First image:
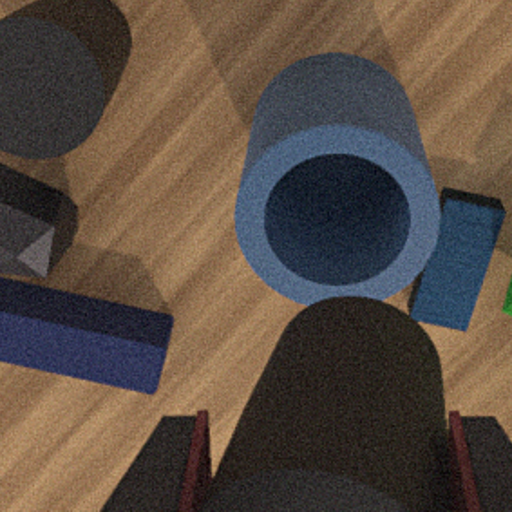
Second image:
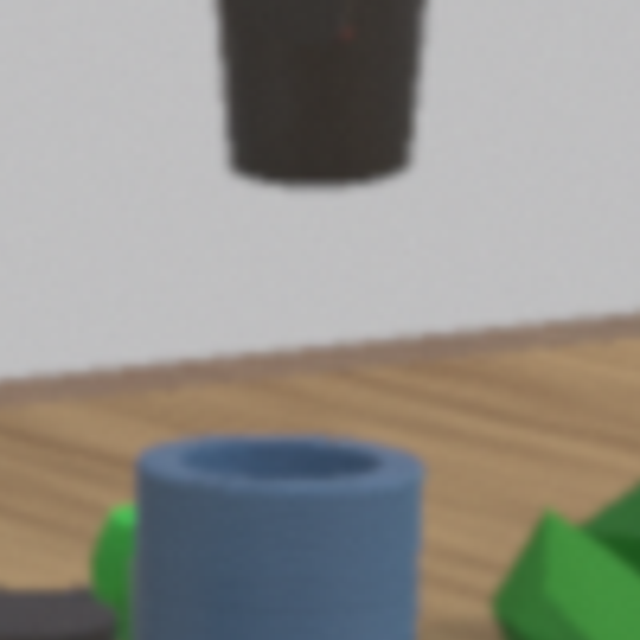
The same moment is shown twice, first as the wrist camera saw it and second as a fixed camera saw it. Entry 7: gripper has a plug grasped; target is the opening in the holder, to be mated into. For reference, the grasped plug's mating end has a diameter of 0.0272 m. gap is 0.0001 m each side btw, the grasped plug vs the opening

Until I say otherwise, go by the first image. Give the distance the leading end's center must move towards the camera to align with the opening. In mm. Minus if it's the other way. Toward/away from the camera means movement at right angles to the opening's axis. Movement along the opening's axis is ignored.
+3.4
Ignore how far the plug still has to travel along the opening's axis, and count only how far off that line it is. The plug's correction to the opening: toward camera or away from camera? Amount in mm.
Toward camera, 3.4 mm.
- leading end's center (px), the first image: [357, 369]
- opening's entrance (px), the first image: [337, 221]
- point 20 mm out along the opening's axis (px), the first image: [338, 277]
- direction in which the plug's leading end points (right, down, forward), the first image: [0.19, -0.30, 0.94]
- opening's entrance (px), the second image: [279, 460]
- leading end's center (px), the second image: [319, 162]
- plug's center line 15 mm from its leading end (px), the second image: [320, 52]
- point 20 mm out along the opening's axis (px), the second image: [285, 313]
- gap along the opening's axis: 40.0 mm
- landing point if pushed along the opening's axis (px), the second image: [307, 458]
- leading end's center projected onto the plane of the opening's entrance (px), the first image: [349, 237]
